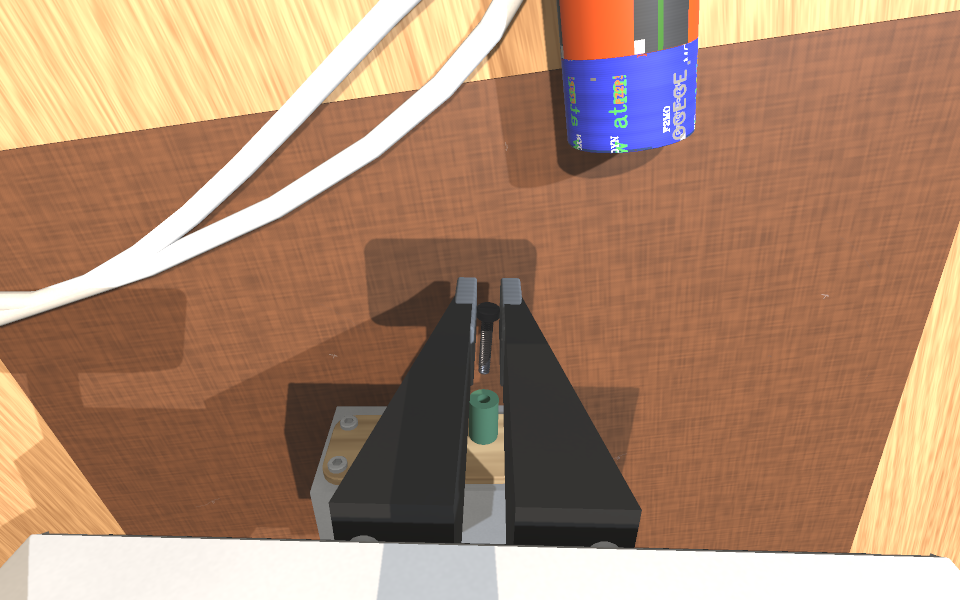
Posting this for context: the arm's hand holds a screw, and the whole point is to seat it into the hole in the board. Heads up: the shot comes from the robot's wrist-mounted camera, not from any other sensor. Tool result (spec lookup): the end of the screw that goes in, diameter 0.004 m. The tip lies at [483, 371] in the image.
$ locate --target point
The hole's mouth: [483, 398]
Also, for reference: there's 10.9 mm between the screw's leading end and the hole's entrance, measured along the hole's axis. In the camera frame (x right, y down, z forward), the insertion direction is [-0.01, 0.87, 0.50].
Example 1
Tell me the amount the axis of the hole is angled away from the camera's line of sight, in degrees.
49.6
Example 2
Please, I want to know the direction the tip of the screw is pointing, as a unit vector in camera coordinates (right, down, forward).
[-0.05, 0.86, 0.51]
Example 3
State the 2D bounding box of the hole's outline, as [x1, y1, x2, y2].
[477, 394, 490, 403]
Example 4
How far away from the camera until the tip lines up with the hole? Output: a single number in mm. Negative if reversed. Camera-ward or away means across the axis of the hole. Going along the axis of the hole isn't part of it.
-1.4
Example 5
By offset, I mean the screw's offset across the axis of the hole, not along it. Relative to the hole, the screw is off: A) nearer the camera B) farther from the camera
B
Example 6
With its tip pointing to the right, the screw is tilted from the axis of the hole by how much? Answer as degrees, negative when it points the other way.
-2.7
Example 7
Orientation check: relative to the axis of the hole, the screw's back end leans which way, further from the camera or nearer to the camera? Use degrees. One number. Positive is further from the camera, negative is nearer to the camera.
-0.8
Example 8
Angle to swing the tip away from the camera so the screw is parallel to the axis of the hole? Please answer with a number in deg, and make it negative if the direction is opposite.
-0.8
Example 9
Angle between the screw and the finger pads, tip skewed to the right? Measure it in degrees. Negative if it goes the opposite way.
-2.6
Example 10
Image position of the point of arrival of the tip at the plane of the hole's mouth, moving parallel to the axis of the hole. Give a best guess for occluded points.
[483, 396]
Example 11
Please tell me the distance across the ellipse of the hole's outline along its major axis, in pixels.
13
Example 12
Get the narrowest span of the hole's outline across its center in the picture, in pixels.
8
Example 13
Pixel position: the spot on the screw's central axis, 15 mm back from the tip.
[486, 334]
